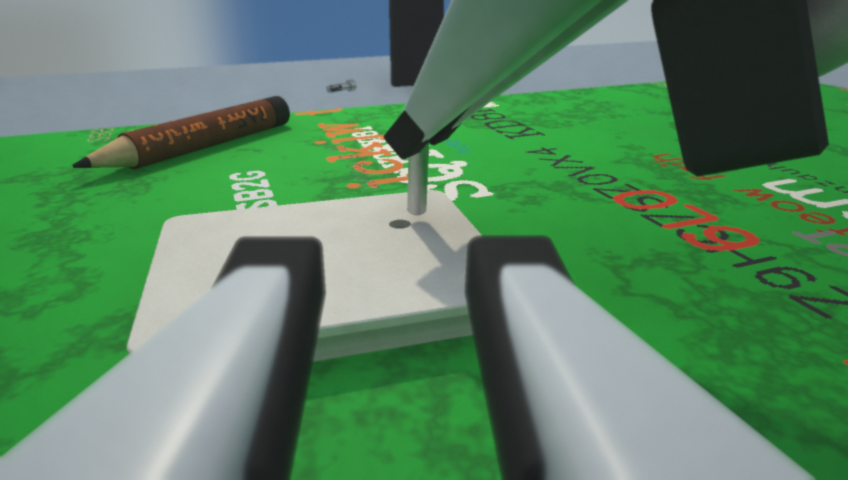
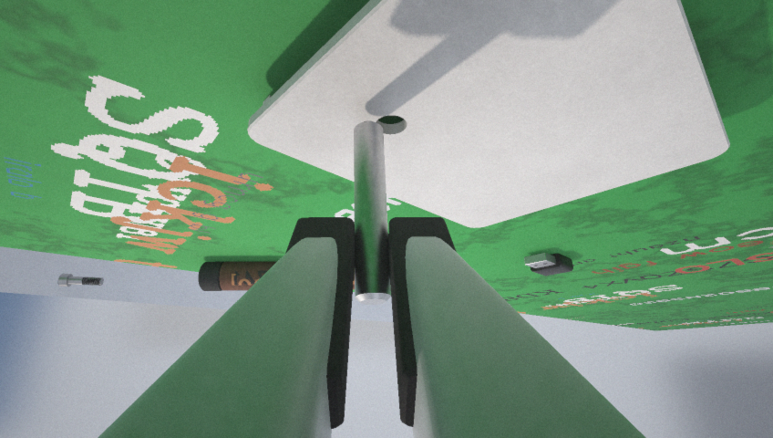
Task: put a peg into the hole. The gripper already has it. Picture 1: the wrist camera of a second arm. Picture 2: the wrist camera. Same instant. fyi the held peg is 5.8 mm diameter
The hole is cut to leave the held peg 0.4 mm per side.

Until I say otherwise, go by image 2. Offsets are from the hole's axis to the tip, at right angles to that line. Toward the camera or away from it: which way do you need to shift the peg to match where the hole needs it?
Away
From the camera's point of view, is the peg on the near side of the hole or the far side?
The near side.
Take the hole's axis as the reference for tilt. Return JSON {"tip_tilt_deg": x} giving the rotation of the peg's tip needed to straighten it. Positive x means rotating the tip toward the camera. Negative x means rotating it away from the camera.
{"tip_tilt_deg": 3.1}
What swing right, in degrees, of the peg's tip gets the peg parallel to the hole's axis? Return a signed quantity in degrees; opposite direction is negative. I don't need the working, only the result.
1.4
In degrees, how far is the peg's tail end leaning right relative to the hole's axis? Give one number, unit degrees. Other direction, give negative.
1.4
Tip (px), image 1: (416, 212)
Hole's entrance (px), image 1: (399, 224)
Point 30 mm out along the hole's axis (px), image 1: (398, 124)
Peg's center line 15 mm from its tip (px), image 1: (418, 165)
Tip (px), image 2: (368, 127)
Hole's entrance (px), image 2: (391, 125)
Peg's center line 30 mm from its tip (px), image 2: (372, 276)
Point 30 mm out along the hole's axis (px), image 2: (394, 267)
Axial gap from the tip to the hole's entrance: 2.8 mm
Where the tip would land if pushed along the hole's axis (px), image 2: (368, 116)
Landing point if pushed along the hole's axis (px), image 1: (416, 220)
